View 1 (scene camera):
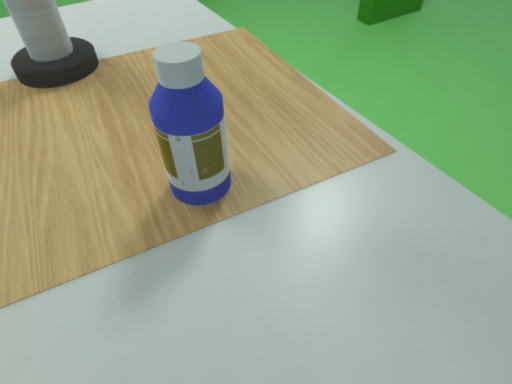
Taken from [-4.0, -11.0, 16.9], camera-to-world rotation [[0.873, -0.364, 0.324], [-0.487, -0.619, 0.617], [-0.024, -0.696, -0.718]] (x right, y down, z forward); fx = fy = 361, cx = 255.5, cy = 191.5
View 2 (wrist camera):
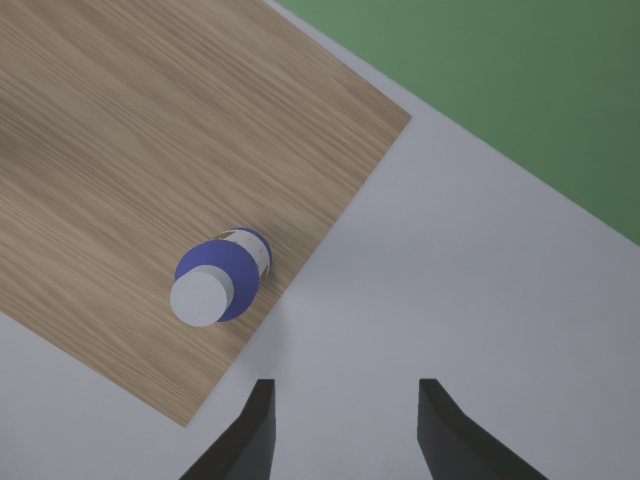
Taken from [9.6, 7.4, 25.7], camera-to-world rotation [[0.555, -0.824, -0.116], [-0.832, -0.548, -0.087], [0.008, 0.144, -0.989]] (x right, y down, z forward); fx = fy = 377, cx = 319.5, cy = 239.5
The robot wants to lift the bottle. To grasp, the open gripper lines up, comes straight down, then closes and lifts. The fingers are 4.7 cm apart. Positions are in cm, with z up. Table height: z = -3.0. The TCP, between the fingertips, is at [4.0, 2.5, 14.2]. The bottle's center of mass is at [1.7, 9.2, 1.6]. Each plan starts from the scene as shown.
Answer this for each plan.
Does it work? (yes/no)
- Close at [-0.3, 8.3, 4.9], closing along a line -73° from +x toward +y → no
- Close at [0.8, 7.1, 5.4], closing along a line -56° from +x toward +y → no
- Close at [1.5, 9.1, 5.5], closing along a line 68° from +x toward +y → yes
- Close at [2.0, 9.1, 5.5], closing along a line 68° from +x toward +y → yes
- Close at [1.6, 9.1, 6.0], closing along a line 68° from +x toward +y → yes
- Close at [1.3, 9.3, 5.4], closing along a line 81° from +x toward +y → yes
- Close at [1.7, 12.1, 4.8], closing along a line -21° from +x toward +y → no
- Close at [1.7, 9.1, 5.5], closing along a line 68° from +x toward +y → yes
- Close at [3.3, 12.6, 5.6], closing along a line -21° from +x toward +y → no
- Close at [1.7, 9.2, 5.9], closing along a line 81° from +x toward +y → yes
